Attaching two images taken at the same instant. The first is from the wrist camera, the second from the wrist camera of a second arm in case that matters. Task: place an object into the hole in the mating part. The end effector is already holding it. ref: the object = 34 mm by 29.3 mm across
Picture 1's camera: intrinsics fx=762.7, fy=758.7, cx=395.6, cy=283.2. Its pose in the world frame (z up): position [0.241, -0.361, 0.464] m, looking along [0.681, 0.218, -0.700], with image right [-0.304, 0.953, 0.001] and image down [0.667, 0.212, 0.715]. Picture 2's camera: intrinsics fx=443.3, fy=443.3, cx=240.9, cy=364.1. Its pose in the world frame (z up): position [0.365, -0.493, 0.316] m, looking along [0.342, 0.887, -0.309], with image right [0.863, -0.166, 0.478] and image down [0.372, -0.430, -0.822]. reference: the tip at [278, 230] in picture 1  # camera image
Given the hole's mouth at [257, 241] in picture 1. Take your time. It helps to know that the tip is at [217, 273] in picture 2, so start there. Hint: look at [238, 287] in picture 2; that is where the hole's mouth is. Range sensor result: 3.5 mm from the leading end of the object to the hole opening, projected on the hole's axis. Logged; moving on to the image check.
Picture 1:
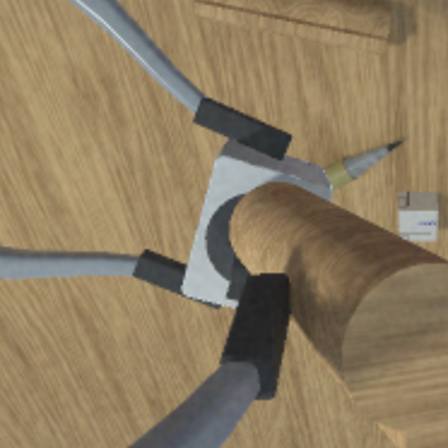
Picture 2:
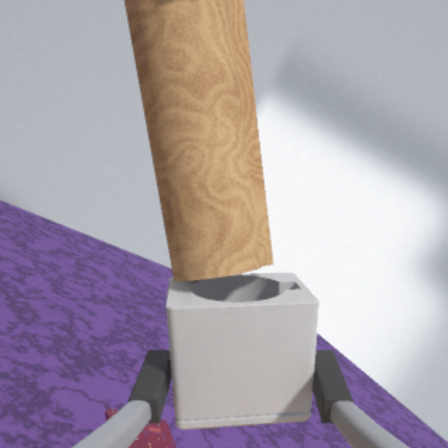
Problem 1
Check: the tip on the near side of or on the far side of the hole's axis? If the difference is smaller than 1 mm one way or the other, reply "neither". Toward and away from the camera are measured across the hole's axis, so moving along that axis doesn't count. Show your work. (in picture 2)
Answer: Picture 2: tip at [217, 273], hole at [238, 287]
Picture 1: tip at [278, 230], hole at [257, 241]
Let g be the gap along the axis, d the offset away from picture 2's camera, and s the offset to the right in picture 2
s ≈ -6.6 mm
In picture 2 it looks 4.5 mm out along the axis: 0.96 g + 0.28 d + 0.01 s = 4.5
In picture 1 it looks 6.0 mm across the axis (right is positive): 0.97 d - 0.26 s = 6.0
Solving: g = 3.5 mm, d = 4.4 mm
Final answer: Far side

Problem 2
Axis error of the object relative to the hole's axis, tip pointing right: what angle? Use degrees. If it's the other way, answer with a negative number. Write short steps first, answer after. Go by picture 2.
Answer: Tip at [217, 273]
50 mm back along its center line: [192, 106]
If it were straight, that would be at [212, 98]
The difference has a component of 21.9 px left
At about 3.44 px/mm, that's 21.9 / 3.44 = 6.4 mm
Its tail end leans asin(6.4 / 50) = 7° that way, so its tip points right
Final answer: 7

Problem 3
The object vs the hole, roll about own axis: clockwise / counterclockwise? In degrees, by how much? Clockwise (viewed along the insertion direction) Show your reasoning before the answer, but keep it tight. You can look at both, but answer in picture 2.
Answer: Across its tip, its midline runs from [168, 282] to [262, 266]
Matched to the hole, that would run from [166, 281] to [267, 266]
So it's rolled about 18° counterclockwise
Final answer: Counterclockwise, 18°

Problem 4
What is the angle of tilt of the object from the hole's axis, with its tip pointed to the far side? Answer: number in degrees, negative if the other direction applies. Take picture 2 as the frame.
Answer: -10

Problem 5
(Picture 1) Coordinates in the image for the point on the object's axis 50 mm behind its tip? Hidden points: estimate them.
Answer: [322, 265]

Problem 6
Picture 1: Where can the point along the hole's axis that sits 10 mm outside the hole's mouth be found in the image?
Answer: [256, 250]

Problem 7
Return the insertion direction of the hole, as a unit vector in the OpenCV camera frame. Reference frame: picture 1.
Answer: [-0.15, -0.30, 0.94]

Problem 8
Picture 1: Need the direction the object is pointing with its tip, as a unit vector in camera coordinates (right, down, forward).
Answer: [-0.35, -0.24, 0.91]

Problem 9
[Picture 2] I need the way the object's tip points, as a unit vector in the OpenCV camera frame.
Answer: [0.14, 0.95, 0.27]

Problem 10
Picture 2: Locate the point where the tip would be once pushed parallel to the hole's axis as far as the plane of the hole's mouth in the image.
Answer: [217, 284]

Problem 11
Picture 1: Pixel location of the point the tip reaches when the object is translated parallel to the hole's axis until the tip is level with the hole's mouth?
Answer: [278, 227]

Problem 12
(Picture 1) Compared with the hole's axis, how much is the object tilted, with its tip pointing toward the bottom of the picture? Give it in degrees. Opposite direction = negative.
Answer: 3

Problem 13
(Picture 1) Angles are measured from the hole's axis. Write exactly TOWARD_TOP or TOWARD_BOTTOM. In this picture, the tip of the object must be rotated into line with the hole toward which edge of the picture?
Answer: TOWARD_TOP
